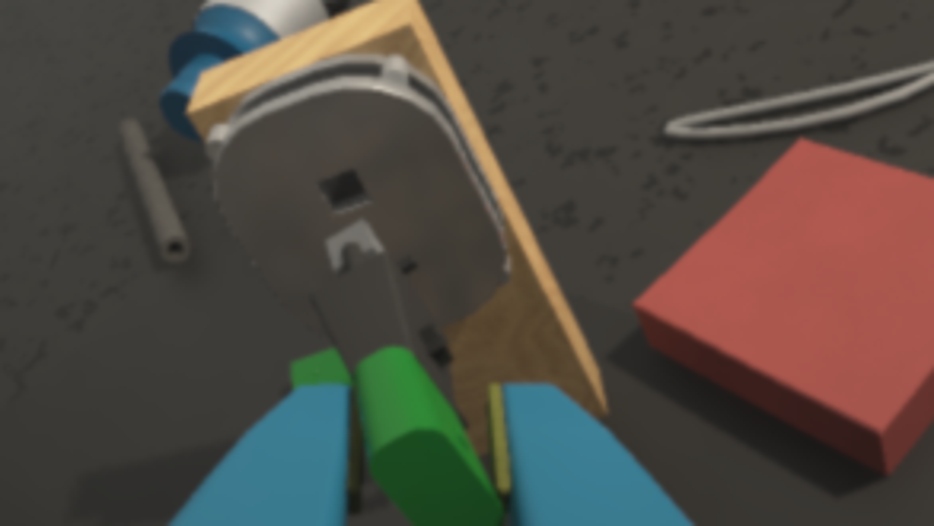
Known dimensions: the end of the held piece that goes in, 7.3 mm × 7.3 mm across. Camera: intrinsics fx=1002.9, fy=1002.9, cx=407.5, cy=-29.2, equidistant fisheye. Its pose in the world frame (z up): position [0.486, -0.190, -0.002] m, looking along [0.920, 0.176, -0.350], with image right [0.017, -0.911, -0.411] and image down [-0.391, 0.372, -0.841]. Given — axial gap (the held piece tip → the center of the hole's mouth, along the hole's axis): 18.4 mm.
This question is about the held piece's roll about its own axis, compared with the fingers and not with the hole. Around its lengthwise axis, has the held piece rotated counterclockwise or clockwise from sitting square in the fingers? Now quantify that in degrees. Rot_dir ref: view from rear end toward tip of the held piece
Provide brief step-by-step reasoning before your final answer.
Across its tip, its midline runs from x=337, y=256 to x=373, y=234
Square in the fingers, that would run from x=333, y=246 to x=376, y=243
So it's rolled about 30° counterclockwise
Final answer: 30° counterclockwise

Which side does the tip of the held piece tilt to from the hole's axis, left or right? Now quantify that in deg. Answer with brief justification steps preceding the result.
Tip at x=355, y=245
50 mm back along its center line: x=409, y=406
If it were straight, that would be at x=339, y=477
The difference has a component of 61.9 px right
At about 7.94 px/mm, that's 61.9 / 7.94 = 7.8 mm
Its rear end leans asin(7.8 / 50) = 9° that way, so its tip points left
Final answer: 9° left

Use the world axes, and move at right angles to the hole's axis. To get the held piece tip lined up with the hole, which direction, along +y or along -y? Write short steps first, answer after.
Move right ≈ -2.8 mm, along [0.02, -0.87, -0.50]
Move farther from the camera ≈ 2.2 mm, along [-0.01, 0.50, -0.87]
y: -2.8 × -0.87 + 2.2 × 0.5 = 3.5 mm
Final answer: +y

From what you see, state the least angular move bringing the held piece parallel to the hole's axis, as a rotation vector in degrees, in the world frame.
[0, -8, -15]

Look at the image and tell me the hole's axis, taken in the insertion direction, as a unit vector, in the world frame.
[1.00, 0.02, 0.00]

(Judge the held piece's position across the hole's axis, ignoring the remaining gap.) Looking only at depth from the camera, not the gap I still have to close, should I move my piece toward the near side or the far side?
Toward the far side.

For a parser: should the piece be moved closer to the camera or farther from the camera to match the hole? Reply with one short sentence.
It should be moved farther from the camera.

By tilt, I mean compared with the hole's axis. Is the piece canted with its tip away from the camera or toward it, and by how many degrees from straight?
Tip away from the camera, 15°

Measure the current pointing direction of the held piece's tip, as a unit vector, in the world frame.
[0.95, 0.28, -0.14]

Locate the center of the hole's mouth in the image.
x=343, y=192

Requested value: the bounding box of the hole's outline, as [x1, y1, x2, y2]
[315, 169, 371, 213]

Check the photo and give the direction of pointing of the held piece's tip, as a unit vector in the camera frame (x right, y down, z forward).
[-0.18, -0.15, 0.97]

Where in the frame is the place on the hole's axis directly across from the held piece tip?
x=337, y=253

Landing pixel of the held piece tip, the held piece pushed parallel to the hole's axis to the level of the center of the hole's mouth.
x=359, y=183

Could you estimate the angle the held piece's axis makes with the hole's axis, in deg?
17
